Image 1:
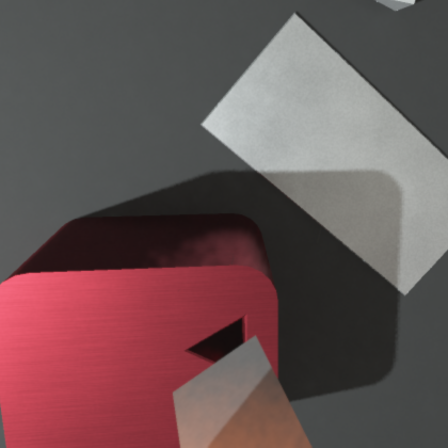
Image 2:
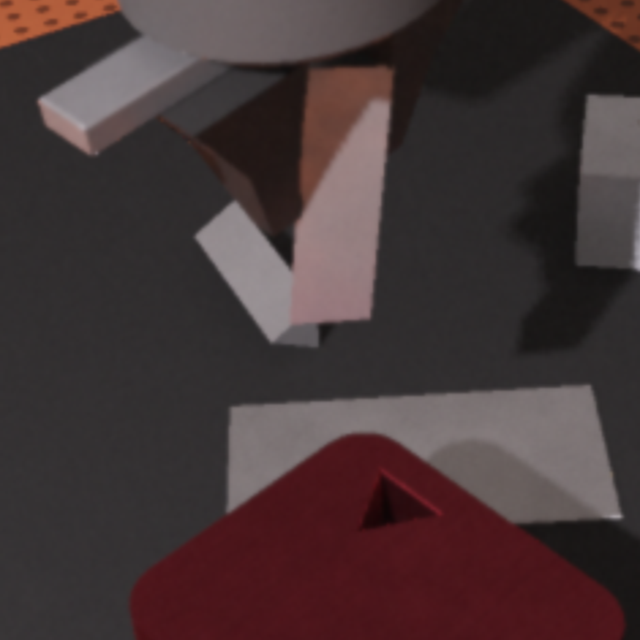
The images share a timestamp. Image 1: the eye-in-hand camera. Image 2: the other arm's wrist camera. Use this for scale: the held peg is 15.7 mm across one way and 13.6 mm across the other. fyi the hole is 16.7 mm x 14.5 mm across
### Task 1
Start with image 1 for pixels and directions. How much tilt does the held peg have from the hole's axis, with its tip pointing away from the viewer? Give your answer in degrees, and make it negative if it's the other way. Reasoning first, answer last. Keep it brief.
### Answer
Tip at (229, 383)
10 mm back along its center line: (241, 421)
If it were straight, that would be at (230, 423)
The difference has a component of 0.8 px toward the viewer
At about 6.0 px/mm, that's 0.8 / 6.0 = 0.1 mm
Its rear end leans asin(0.1 / 10) = 1° that way, so its tip points away from the viewer
Answer: 1
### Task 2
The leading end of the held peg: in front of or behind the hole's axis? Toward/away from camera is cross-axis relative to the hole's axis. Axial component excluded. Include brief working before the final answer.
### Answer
Image 1: tip at (229, 383), hole at (226, 348)
Image 2: tip at (324, 308), hole at (392, 504)
Let g be the gap along the axis, d the offset away from image 1's camera, and s the offset to the right in image 1
s ≈ 0.4 mm
In image 1 it looks 5.5 mm out along the axis: 0.5 g + 0.87 d = 5.5
In image 2 it looks 37.6 mm out along the axis: 0.68 g - 0.54 d + 0.5 s = 37.6
Solving: g = 41.2 mm, d = -17.4 mm
Answer: In front
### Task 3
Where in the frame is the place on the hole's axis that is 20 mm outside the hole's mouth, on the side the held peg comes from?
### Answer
(227, 397)
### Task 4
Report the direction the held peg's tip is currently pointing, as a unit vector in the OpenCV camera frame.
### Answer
[-0.29, -0.21, 0.94]
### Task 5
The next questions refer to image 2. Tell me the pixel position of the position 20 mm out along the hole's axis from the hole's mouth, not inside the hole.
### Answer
(389, 433)
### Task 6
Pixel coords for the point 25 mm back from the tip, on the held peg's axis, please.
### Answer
(333, 195)
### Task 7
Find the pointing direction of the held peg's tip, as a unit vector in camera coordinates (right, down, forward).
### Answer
[-0.07, 0.88, 0.48]
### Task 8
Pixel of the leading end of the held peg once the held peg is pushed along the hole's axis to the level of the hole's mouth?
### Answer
(335, 458)
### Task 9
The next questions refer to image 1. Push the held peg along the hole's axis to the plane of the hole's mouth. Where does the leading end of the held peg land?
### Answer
(226, 283)
